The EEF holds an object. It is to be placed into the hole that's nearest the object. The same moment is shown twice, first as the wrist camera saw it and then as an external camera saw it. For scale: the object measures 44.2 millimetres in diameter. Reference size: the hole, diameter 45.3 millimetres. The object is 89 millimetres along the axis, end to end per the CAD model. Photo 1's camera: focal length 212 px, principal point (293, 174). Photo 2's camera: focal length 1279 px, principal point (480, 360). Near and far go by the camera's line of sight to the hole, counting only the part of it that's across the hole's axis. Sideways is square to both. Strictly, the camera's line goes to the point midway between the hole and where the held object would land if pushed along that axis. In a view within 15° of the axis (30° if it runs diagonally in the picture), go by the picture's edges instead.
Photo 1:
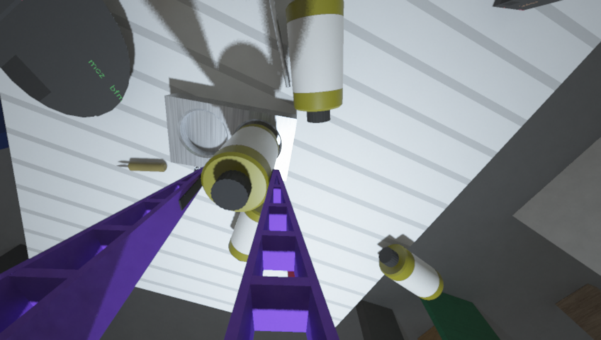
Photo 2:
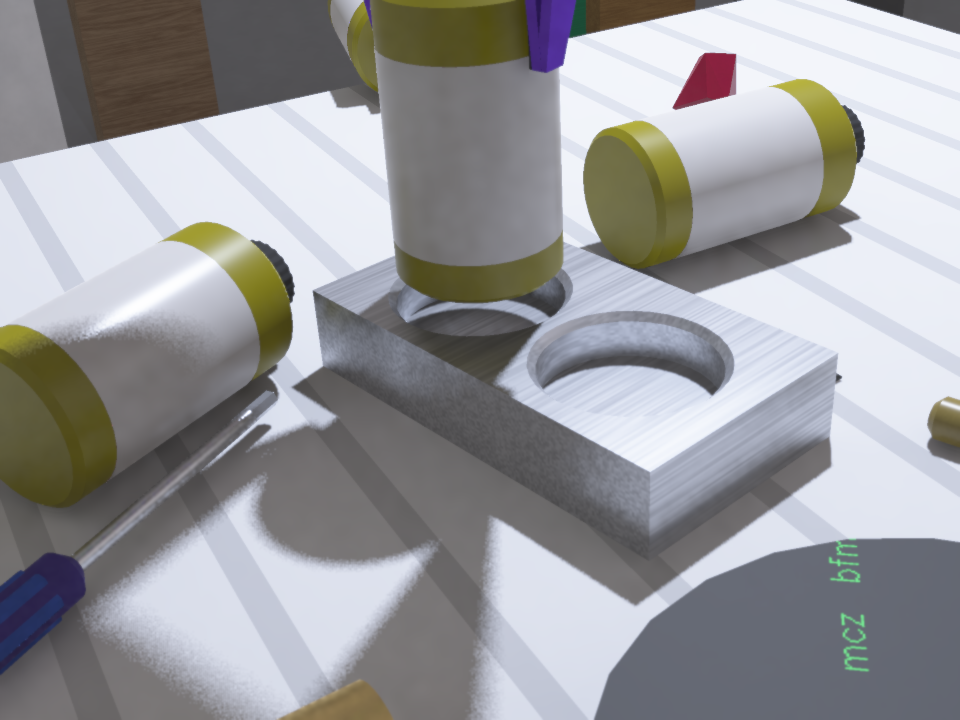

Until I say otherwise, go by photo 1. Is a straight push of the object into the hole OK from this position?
Yes. It's lined up and straight, so push it straight in.
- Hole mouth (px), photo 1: (257, 144)
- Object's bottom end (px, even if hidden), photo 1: (256, 146)
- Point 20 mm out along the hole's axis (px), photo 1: (253, 150)
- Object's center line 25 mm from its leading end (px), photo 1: (250, 155)
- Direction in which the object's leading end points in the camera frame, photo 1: [0.02, -0.44, 0.90]
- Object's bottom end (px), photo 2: (480, 267)
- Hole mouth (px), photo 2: (480, 290)
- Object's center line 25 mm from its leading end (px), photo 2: (474, 179)
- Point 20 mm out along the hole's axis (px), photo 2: (476, 221)
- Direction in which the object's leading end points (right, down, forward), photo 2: [0.05, 0.86, 0.51]
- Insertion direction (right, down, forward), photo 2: [0.06, 0.86, 0.51]
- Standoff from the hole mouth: 6.8 mm
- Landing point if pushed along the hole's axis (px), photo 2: (481, 290)
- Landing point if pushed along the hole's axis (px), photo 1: (257, 144)
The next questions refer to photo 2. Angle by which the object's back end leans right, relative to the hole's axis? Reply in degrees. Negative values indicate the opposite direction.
0.1
